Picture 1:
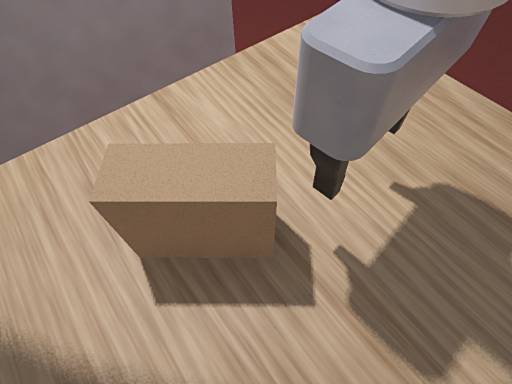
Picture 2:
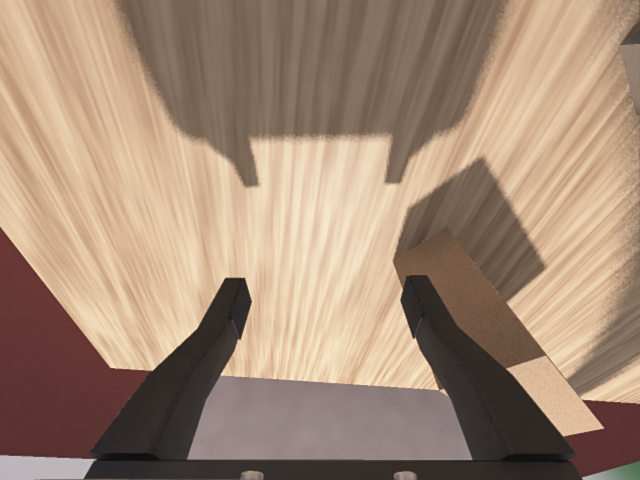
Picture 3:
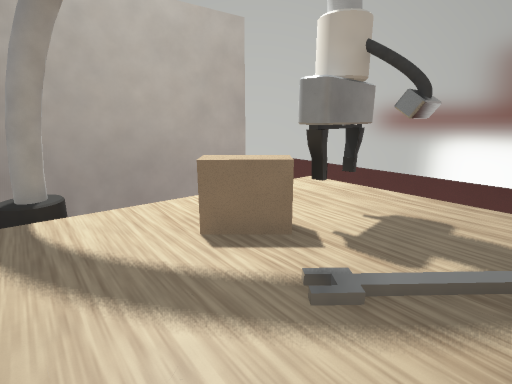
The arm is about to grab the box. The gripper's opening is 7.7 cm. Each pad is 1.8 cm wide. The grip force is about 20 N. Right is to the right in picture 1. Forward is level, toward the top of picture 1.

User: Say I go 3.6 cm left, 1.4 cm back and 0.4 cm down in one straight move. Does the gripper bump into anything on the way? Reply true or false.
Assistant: true
